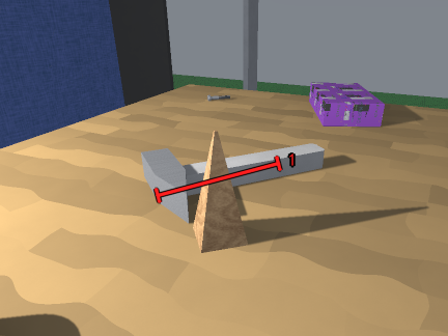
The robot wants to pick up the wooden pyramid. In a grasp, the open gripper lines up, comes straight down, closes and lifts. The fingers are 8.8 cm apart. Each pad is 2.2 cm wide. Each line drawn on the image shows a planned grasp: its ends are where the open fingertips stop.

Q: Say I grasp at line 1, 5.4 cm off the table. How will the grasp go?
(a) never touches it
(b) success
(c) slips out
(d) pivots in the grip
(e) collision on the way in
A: c
